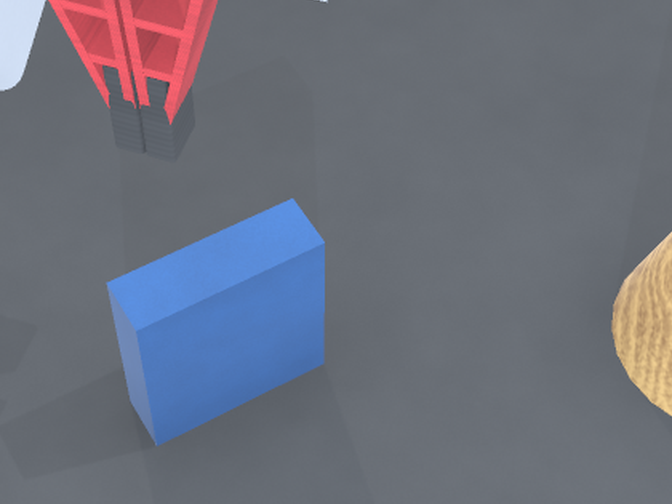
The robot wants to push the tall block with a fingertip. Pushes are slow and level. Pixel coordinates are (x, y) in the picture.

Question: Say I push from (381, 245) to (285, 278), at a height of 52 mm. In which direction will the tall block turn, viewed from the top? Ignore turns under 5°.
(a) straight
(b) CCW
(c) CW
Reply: a
